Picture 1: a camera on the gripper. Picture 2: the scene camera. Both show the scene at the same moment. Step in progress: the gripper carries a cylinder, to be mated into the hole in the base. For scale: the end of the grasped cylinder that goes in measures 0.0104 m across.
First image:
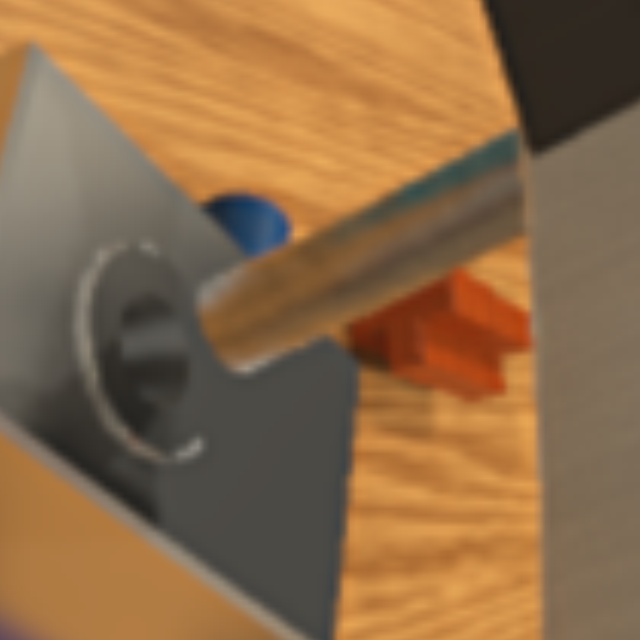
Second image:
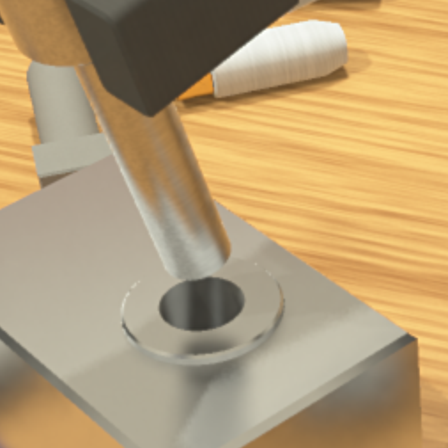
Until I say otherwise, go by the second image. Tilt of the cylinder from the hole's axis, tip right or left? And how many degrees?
Right, 11 degrees
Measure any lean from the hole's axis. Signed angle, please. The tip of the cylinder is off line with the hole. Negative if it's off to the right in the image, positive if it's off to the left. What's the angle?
-11°
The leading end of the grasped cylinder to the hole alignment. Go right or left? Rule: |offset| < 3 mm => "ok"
ok
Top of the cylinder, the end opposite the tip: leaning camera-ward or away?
Camera-ward
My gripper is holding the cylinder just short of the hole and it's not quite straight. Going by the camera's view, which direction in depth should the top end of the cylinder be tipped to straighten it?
Away from the camera
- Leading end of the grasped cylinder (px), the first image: (224, 328)
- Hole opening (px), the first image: (155, 349)
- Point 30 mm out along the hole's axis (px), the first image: (394, 286)
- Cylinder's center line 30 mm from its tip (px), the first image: (469, 207)
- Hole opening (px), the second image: (201, 303)
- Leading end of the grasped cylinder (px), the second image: (197, 254)
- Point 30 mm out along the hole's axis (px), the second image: (175, 135)
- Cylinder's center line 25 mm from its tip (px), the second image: (143, 128)
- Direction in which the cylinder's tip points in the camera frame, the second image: [0.21, 0.59, 0.78]
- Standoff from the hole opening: 10 mm
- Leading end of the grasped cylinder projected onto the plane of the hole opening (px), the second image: (205, 305)
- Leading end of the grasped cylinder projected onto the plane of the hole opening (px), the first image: (151, 347)
